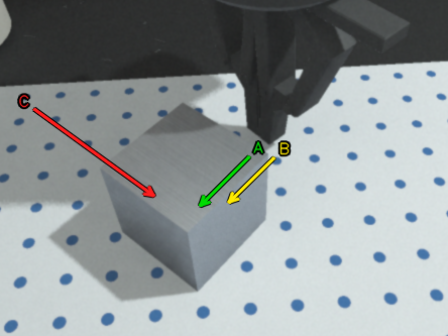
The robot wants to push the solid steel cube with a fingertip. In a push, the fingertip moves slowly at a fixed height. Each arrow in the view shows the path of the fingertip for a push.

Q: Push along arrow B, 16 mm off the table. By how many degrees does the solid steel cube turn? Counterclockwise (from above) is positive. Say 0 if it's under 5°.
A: -9
